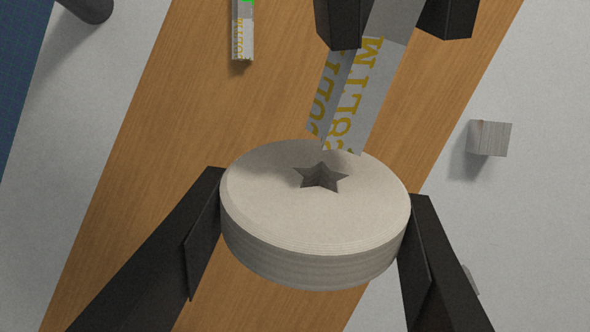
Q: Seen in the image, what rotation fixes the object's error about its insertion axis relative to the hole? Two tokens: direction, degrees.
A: clockwise 14
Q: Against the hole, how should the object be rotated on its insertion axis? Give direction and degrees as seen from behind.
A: Clockwise 14°
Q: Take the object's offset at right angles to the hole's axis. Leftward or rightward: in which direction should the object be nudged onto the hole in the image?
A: Leftward
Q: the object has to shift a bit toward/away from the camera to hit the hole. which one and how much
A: away, 5.2 mm
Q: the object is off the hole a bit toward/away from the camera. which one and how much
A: toward, 5.2 mm
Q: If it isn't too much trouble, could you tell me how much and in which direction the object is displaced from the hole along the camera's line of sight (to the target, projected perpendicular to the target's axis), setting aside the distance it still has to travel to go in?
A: 5.2 mm toward the camera
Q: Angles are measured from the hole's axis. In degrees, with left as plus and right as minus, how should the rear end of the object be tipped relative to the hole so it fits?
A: +10°
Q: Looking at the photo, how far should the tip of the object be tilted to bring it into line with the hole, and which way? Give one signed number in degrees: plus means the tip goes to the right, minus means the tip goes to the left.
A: 10°
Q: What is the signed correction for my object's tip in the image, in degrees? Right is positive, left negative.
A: 10°
